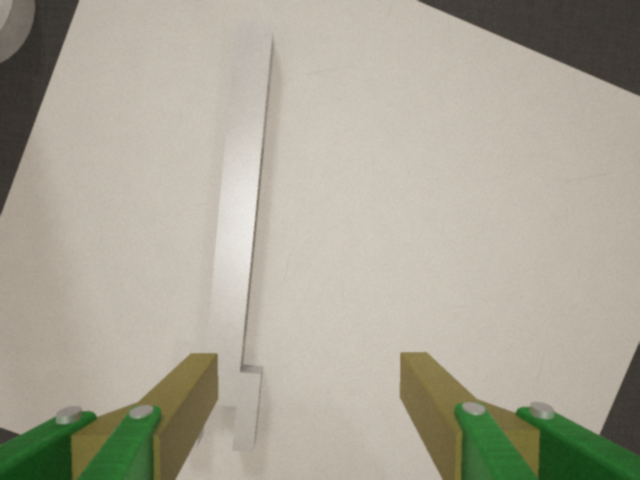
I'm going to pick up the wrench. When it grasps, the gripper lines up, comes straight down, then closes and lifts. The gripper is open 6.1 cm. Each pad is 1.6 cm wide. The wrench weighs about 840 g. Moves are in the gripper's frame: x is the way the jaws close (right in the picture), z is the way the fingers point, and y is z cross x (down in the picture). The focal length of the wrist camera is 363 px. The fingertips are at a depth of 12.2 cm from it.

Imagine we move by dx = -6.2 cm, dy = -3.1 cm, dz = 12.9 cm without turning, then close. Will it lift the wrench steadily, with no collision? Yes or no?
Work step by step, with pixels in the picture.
Open fingertips: (174, 253) and (264, 253)
Their height above the table: 0.7 cm
Way in: clear.
The fingers overlap it by 0.7 cm from their tips.
Width at the pads: 2.4 cm
Once gripped, the pads press on it head-on.
Weight: about 840 g
Center of mass: (234, 259), 0.5 cm horizontally from the middle of where it's gripped
The pads can hold that.
Answer: Yes
